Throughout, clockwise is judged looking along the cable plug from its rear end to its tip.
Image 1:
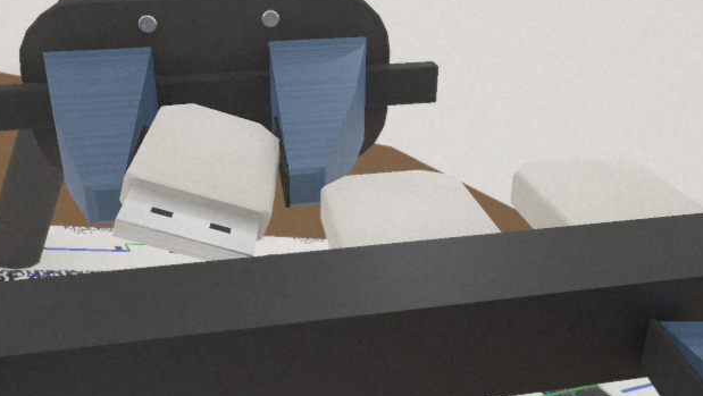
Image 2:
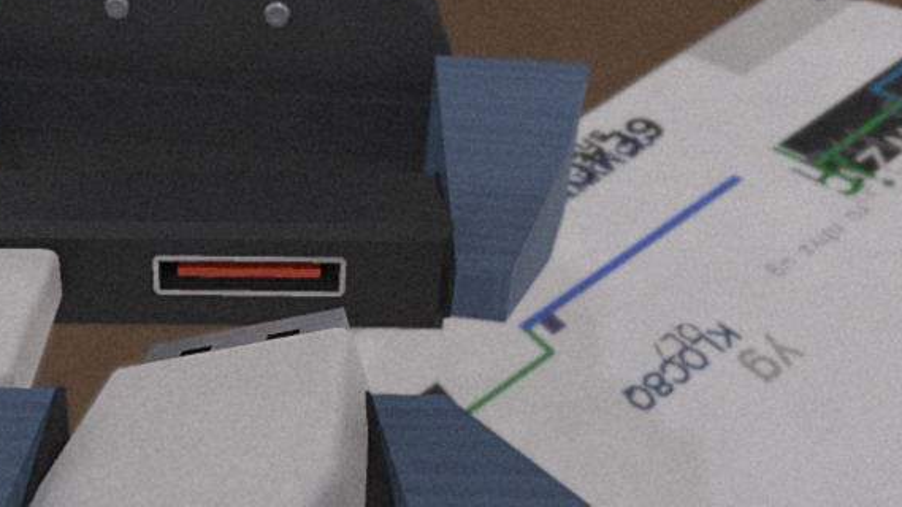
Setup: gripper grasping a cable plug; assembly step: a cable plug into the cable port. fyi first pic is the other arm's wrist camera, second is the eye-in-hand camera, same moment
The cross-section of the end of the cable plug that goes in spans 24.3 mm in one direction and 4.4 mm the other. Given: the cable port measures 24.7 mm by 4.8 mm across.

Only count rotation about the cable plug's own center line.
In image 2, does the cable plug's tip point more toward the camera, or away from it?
Away

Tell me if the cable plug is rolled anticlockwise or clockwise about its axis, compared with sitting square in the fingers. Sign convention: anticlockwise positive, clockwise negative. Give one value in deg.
18
